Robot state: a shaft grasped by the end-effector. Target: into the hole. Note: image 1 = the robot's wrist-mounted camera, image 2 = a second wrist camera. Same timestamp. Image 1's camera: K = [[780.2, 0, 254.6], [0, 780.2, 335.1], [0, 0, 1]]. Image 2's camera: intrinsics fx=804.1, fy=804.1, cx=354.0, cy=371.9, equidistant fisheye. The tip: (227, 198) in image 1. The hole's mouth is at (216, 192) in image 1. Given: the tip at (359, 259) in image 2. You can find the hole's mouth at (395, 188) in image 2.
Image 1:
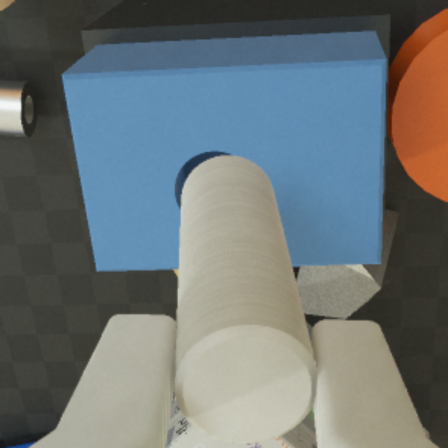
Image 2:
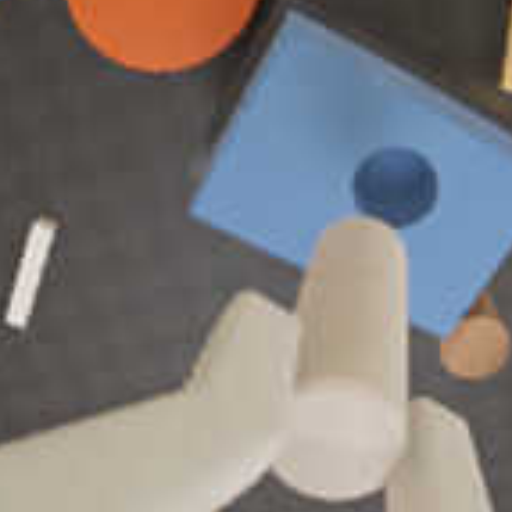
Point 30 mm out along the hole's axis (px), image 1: (201, 244)
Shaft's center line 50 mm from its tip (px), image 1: (240, 325)
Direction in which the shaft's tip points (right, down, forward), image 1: [-0.07, -0.52, 0.85]
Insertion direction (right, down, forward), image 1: [0.06, -0.51, 0.86]
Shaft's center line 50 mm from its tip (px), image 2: (341, 380)
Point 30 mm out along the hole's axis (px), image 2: (409, 240)
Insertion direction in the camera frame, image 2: [-0.05, -0.54, 0.84]
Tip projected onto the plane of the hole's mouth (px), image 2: (353, 208)
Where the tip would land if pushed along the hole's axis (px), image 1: (238, 154)
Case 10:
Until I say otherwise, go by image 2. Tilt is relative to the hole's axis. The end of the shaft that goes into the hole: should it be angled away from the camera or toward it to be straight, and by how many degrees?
Toward the camera, 5°
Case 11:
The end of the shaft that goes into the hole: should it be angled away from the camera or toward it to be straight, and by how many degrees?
Toward the camera, 5°
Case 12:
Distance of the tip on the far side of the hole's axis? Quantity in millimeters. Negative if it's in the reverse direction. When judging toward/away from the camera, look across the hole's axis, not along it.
+2.9
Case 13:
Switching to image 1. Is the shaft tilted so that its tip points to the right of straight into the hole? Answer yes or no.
no
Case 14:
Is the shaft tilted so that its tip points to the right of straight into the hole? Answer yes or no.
no
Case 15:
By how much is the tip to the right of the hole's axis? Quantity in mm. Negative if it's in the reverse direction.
+2.7
